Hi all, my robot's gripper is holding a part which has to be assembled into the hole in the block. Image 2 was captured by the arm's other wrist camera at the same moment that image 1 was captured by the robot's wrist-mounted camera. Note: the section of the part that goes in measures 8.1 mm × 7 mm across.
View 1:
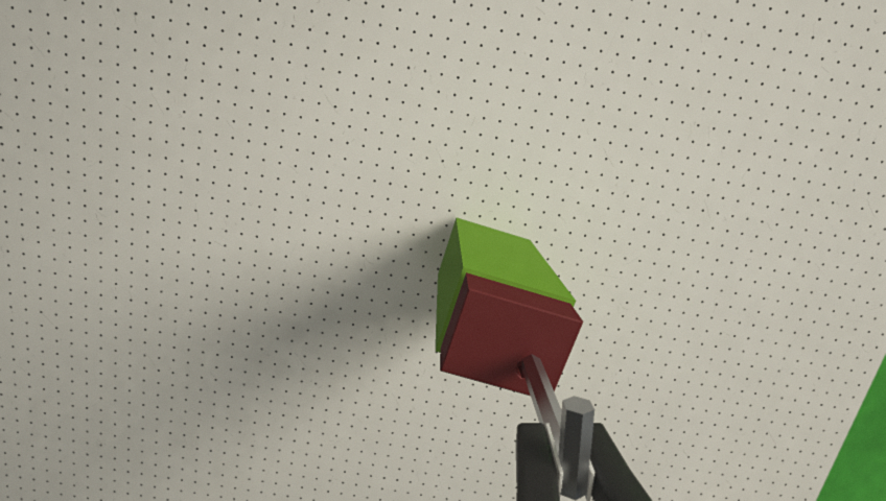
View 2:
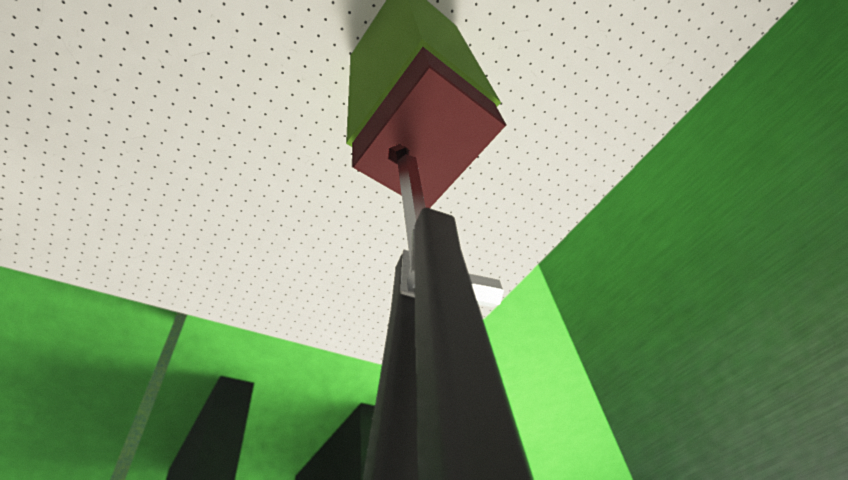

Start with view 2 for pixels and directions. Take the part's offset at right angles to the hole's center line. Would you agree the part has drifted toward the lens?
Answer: No
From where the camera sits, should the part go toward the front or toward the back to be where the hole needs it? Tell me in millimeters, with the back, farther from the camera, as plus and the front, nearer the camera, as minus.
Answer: -3.1 mm
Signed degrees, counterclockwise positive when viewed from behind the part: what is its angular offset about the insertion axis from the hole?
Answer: +17
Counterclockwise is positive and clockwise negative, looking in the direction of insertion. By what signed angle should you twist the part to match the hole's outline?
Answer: -17°
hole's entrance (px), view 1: (525, 369)
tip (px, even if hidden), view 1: (530, 362)
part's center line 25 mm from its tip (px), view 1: (544, 399)
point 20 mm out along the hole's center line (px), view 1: (535, 397)
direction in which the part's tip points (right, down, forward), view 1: [0.00, -0.26, 0.97]
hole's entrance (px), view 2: (398, 154)
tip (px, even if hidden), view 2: (407, 163)
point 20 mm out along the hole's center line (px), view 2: (402, 183)
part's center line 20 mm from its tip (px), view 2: (412, 193)
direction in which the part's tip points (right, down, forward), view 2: [-0.11, -0.64, 0.76]
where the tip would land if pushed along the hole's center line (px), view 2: (407, 160)
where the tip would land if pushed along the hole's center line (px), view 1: (529, 360)
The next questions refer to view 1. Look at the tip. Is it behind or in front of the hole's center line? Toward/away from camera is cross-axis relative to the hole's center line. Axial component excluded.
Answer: in front
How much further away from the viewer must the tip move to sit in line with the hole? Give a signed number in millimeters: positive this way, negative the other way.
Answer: 3.1
